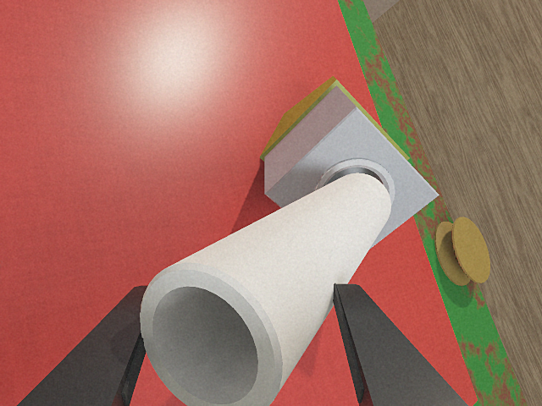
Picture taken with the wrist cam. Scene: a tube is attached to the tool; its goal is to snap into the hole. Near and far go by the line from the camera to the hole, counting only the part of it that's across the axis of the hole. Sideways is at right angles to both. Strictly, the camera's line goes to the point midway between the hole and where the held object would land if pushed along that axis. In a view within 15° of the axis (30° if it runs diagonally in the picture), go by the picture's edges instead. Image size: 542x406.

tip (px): [357, 204]
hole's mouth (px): [354, 197]
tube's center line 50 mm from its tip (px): [329, 230]
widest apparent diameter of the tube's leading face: 65 px
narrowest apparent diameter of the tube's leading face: 61 px
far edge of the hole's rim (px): [365, 221]
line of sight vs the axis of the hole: 30°
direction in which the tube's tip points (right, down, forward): [0.43, -0.20, 0.88]
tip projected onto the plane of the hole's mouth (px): [354, 197]
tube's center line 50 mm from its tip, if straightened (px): [386, 265]
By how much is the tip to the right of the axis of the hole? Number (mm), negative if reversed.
0.0
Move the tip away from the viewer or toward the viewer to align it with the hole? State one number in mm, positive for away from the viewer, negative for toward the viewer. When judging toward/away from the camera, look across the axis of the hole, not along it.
-0.1
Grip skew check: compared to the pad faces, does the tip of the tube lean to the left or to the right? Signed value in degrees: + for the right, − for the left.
+27
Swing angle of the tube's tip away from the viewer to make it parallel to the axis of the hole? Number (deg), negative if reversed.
-26
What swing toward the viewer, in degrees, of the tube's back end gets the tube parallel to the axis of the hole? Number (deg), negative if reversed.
-26
